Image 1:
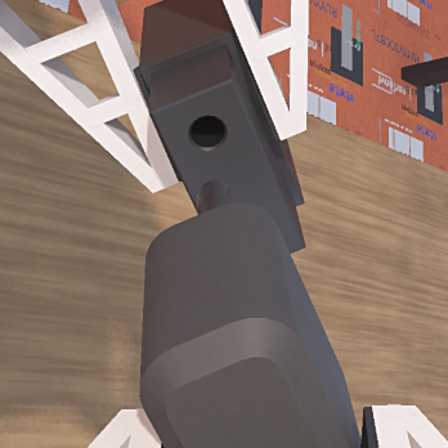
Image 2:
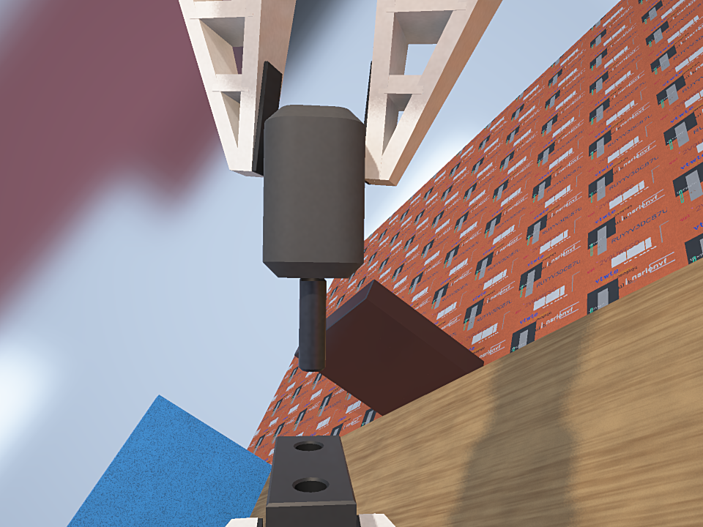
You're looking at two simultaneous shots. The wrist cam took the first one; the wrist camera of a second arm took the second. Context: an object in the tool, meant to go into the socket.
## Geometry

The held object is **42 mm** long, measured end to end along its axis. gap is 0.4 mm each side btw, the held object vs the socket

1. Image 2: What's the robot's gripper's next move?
It's lined up and straight, so guide it straight in.

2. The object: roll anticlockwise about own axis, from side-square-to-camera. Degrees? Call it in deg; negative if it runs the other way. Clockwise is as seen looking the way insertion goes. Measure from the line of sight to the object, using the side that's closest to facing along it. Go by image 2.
1.3

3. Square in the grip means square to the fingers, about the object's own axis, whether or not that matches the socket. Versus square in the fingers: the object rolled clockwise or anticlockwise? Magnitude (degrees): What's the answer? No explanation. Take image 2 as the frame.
22.8° anticlockwise
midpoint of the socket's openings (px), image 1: (230, 183)
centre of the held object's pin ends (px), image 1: (239, 248)
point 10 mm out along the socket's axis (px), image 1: (235, 216)
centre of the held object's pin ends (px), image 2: (310, 360)
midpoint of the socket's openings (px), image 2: (309, 463)
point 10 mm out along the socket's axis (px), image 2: (310, 407)
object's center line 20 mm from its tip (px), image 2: (312, 249)
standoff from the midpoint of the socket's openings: 18.5 mm
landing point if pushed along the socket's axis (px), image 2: (309, 462)
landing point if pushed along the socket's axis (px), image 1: (231, 184)

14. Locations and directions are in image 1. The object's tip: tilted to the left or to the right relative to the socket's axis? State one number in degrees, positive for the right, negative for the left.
0.0
